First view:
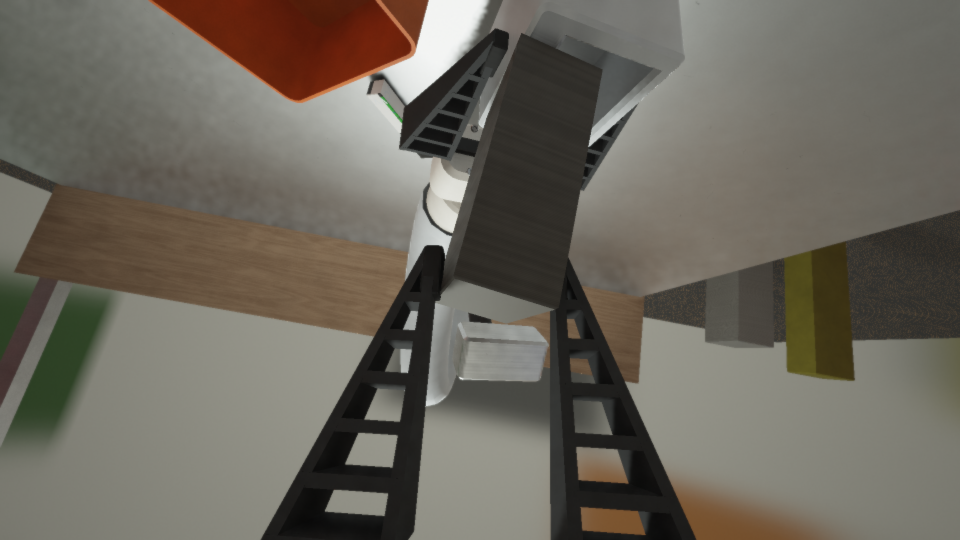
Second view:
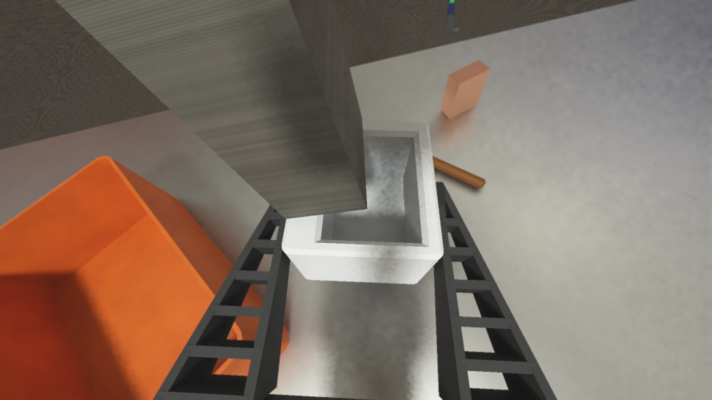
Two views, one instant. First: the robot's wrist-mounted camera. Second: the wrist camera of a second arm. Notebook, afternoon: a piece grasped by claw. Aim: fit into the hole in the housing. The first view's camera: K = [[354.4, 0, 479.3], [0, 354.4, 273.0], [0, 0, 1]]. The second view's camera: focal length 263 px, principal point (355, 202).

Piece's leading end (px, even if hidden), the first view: (537, 95)
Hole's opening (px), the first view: (572, 104)
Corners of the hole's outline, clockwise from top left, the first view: (566, 41), (654, 72), (576, 146), (508, 128)
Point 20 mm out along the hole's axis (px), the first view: (572, 145)
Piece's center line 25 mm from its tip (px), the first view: (524, 147)
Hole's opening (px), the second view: (372, 180)
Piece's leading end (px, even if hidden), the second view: (327, 165)
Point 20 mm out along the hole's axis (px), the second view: (375, 148)
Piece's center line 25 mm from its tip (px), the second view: (303, 119)
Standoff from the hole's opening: 4.5 mm
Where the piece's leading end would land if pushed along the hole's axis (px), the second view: (328, 172)
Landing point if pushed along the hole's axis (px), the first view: (537, 86)

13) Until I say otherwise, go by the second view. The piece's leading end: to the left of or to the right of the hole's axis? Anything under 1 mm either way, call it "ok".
Left

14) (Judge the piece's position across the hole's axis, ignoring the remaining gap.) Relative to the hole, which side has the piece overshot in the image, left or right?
Left

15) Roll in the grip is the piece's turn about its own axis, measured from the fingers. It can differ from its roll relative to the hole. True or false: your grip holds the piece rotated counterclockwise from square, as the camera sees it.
False

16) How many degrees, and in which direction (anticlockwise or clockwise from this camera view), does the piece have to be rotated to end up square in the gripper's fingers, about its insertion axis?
16°, anticlockwise

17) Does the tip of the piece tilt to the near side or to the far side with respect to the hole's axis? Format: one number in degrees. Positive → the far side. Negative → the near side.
-1

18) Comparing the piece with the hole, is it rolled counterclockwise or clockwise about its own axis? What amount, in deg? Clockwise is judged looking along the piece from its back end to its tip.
4° counterclockwise

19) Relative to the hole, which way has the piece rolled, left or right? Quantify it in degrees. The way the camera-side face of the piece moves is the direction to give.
4° right

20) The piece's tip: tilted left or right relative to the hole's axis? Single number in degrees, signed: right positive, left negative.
+11

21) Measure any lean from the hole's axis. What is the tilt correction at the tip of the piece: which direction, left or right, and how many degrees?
Left, 11°

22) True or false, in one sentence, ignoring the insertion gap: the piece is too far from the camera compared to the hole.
True, it is too far from the camera.

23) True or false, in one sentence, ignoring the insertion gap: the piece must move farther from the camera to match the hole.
False, it must not move farther from the camera.

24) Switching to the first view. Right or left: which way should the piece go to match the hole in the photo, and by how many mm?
Right, 14.2 mm

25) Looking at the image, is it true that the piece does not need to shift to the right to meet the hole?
No

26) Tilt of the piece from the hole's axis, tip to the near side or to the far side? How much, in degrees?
5° to the far side

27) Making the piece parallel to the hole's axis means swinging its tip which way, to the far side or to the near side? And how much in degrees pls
5° to the near side

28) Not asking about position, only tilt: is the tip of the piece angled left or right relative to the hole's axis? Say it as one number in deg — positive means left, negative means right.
-10
